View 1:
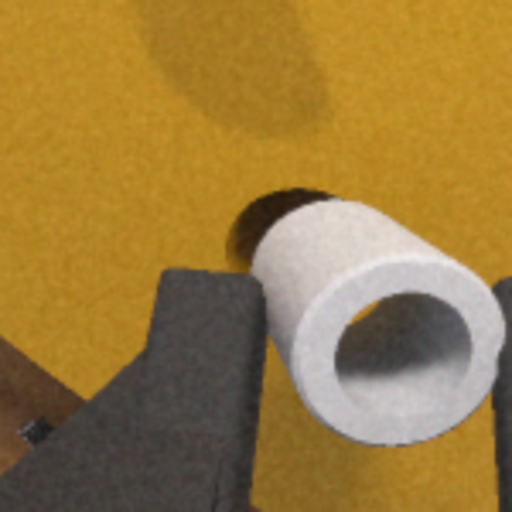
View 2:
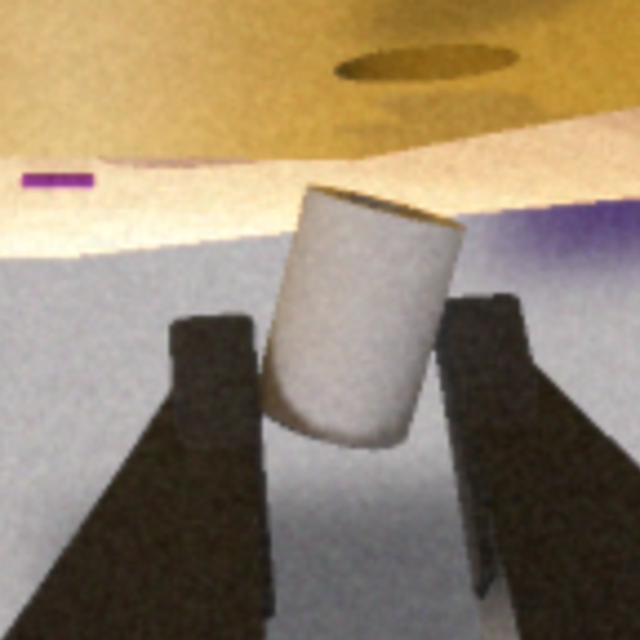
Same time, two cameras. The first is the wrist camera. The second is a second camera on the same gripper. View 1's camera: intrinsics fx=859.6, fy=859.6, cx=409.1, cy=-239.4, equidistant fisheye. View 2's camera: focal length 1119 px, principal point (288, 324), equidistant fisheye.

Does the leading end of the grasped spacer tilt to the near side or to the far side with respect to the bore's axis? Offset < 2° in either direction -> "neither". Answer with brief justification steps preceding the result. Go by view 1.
Leading end at (334, 278)
20 mm back along its center line: (394, 345)
If it were straight, that would be at (313, 390)
The difference has a component of 51.6 px to the near side
At about 10.39 px/mm, that's 51.6 / 10.39 = 5.0 mm
Its back end leans asin(5.0 / 20) = 14° that way, so its leading end points to the far side
Final answer: Far side

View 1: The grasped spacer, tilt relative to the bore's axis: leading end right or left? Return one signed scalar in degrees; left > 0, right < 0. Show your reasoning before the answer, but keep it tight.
Leading end at (334, 278)
20 mm back along its center line: (394, 345)
If it were straight, that would be at (313, 390)
The difference has a component of 68.6 px right
At about 13.42 px/mm, that's 68.6 / 13.42 = 5.1 mm
Its back end leans asin(5.1 / 20) = 15° that way, so its leading end points left
Final answer: 15

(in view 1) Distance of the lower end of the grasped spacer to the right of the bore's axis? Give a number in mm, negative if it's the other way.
3.5

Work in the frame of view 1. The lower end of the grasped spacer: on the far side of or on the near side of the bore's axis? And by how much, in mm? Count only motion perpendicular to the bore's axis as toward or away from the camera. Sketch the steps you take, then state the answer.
View 1: leading end at (334, 278), bore at (304, 259)
View 2: leading end at (386, 205), bore at (427, 65)
Let g be the gap along the axis, d the offset away from view 1's camera, and s the offset to the right in view 1
s ≈ 3.5 mm
In view 1 it looks 1.1 mm out along the axis: 0.45 g + 0.89 d - 0.03 s = 1.1
In view 2 it looks 13.4 mm out along the axis: 0.98 g - 0.18 d - 0.07 s = 13.4
Solving: g = 13.0 mm, d = -5.2 mm
Final answer: 5.2 mm to the near side
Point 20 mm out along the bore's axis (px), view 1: (279, 348)
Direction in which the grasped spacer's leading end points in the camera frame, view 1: [-0.30, 0.31, 0.90]
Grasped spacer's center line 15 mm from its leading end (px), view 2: (347, 350)
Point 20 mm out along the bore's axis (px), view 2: (444, 273)
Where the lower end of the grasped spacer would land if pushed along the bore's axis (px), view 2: (375, 76)
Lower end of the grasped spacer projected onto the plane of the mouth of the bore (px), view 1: (343, 227)
